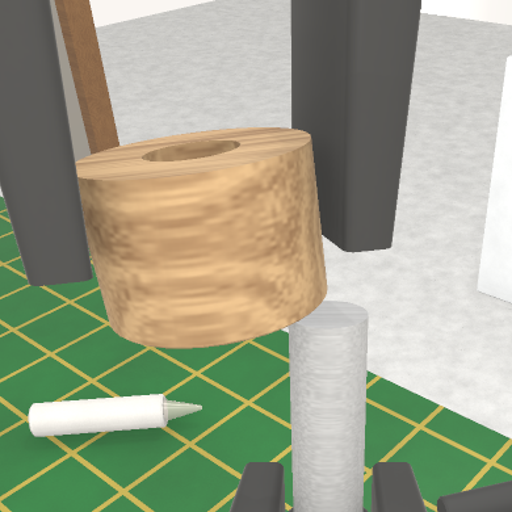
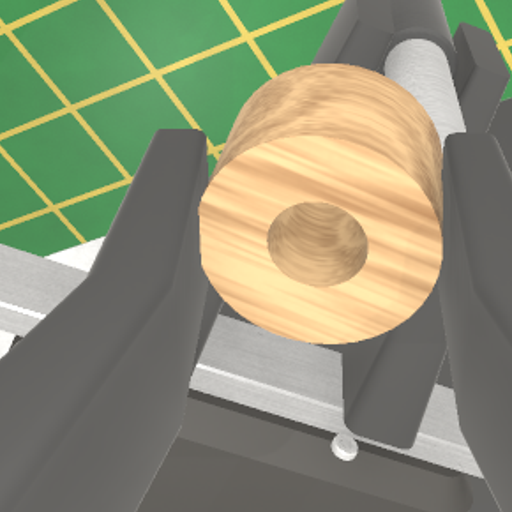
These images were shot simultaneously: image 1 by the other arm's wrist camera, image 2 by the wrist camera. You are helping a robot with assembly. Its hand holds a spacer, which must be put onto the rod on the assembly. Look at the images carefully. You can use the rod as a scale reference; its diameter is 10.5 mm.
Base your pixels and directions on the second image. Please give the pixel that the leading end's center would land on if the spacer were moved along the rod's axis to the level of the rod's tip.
[335, 150]

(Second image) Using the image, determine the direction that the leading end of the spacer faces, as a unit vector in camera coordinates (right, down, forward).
[0.11, -0.39, 0.91]

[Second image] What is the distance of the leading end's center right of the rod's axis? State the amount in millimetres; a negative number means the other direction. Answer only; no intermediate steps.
-12.8

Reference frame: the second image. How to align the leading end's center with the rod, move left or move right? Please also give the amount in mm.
12.8 mm right

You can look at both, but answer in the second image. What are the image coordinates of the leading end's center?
[335, 159]

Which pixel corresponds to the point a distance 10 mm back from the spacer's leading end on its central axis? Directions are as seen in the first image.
[205, 223]

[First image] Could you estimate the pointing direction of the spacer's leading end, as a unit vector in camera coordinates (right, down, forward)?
[0.10, 0.87, 0.49]

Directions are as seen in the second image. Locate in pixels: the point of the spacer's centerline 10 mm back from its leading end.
[326, 202]

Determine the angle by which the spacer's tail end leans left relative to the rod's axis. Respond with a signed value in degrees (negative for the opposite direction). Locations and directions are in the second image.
6.3

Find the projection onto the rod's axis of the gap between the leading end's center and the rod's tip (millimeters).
2.3

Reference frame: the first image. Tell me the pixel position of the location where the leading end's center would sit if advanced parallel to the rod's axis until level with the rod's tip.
[221, 318]

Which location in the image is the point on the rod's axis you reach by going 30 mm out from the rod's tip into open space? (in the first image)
[328, 58]

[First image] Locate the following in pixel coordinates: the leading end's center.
[220, 301]

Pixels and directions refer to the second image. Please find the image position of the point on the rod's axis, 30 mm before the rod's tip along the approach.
[466, 328]

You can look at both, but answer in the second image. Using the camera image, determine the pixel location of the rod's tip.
[436, 174]

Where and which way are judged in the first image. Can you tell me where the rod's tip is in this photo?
[328, 313]

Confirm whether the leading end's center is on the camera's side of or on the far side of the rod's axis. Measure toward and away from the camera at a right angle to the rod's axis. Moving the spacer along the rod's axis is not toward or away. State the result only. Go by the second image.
Camera's side

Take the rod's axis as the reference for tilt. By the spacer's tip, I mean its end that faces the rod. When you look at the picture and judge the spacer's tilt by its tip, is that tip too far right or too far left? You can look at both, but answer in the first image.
The tip is too far right.

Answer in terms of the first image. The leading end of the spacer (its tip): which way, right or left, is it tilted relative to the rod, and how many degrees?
Right, 6.0°

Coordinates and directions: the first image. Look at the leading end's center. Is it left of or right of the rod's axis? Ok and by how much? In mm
13.8 mm left
